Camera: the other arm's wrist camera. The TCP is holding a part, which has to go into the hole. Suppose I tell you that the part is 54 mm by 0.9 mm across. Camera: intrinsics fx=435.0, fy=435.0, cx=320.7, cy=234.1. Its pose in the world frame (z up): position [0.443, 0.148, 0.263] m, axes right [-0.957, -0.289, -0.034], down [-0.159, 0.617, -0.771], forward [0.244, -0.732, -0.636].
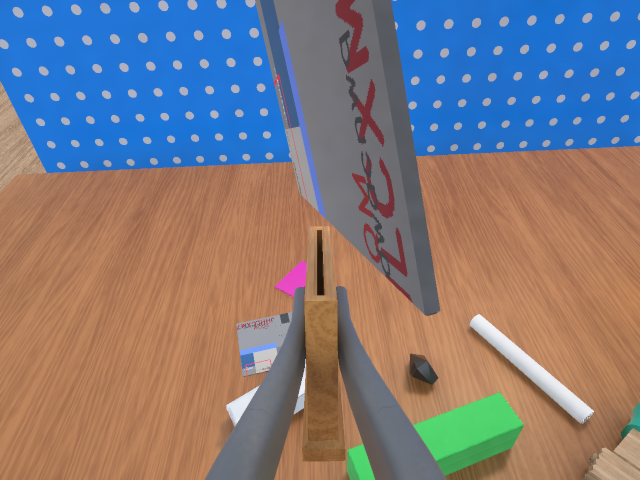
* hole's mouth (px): (319, 253)
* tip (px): (333, 223)
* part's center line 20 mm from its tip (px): (293, 37)
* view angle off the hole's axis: 72 degrees
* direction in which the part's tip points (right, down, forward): [0.21, 0.95, 0.25]
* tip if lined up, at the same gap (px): (318, 160)
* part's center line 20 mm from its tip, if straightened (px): (331, 32)
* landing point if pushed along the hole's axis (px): (335, 413)
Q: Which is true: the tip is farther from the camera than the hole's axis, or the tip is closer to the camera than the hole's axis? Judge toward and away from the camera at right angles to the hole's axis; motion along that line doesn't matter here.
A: closer
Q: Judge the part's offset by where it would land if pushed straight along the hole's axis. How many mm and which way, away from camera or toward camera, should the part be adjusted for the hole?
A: 66 mm away from the camera.
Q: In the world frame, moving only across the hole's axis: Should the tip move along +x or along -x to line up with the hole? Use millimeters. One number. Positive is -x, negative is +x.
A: -20
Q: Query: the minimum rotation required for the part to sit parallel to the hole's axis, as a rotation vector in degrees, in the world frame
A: [2, -10, -4]
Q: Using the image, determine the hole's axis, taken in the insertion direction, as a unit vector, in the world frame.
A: [-0.10, 0.39, -0.92]
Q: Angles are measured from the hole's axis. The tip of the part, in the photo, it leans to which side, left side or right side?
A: right
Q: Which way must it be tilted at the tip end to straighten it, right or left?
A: left
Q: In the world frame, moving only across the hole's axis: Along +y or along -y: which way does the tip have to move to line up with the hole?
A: -y
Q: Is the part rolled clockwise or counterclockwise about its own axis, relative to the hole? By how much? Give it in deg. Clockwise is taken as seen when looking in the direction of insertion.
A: counterclockwise, 10 degrees
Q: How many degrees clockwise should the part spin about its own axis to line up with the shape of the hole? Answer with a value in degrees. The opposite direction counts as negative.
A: 10
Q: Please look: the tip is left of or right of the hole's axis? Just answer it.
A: right
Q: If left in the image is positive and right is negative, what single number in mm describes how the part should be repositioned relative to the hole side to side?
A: +2 mm
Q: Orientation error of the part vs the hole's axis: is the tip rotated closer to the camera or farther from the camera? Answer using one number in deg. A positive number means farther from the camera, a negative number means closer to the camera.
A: -1
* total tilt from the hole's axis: 11 degrees
